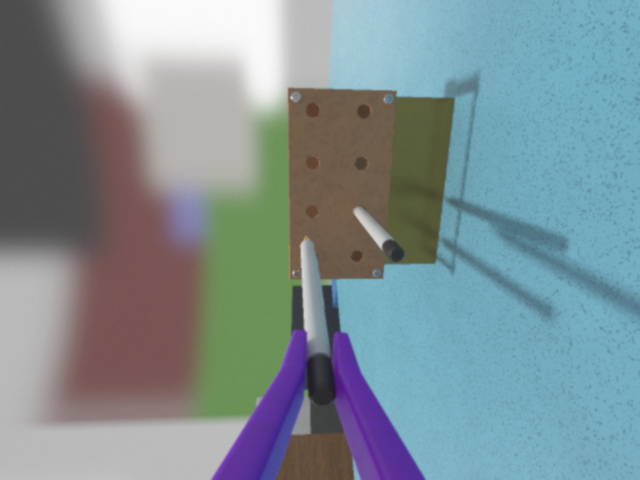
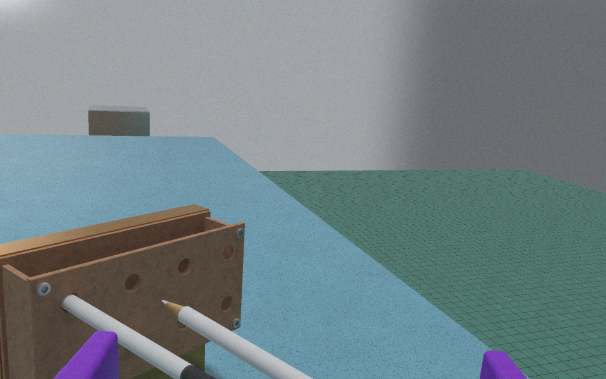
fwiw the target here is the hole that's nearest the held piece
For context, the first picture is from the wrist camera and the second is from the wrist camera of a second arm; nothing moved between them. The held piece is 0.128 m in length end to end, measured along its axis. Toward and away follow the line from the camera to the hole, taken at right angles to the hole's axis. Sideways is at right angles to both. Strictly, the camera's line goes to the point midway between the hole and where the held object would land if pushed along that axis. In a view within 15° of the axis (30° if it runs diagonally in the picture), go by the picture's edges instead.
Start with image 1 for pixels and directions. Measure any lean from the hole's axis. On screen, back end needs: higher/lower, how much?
Higher, 3°
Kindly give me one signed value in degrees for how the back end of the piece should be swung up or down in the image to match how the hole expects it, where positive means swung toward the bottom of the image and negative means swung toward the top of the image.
-3°
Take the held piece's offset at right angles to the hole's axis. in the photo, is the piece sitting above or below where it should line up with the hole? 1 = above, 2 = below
2
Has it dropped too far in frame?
Yes
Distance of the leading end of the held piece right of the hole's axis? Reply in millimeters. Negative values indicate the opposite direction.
-5.0
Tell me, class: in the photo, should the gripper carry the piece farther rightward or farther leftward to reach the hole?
It should carry it farther rightward.
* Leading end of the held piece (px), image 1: [306, 236]
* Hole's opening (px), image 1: [312, 211]
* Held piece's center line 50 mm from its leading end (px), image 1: [309, 270]
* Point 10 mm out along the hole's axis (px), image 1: [312, 214]
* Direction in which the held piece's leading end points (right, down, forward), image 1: [-0.07, -0.33, 0.94]
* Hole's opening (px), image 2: [133, 282]
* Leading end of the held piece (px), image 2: [162, 300]
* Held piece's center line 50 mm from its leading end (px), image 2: [234, 344]
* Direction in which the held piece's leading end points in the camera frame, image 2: [-0.74, -0.22, 0.64]
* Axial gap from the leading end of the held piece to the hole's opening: 35.0 mm
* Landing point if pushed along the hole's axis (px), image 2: [118, 278]
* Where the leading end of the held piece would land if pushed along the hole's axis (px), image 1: [305, 223]
